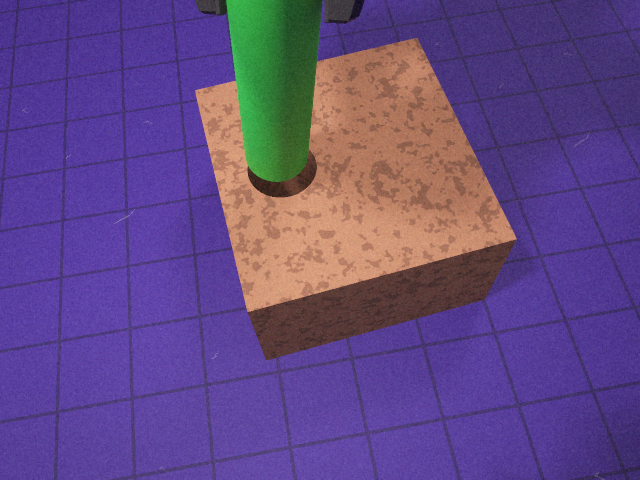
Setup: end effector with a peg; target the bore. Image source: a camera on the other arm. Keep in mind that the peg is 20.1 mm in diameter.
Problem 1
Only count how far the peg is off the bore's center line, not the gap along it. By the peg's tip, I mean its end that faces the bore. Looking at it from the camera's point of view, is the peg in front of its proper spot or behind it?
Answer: front

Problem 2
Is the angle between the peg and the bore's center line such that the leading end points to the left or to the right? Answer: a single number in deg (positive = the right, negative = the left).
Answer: -4

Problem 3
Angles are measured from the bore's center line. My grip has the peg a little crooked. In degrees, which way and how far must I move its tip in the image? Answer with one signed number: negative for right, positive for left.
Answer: -4°

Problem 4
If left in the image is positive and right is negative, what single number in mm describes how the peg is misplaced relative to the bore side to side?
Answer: +1.0 mm

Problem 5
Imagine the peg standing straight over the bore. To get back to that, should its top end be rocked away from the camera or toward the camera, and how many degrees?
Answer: Away from the camera, 10 degrees.

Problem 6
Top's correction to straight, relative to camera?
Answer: 10° away from the camera.
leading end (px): (276, 152)
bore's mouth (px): (282, 168)
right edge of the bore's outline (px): (316, 162)
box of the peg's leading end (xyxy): [245, 125, 307, 181]
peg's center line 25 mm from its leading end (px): (276, 111)
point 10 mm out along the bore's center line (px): (279, 150)
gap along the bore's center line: 12.0 mm
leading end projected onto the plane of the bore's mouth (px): (280, 174)
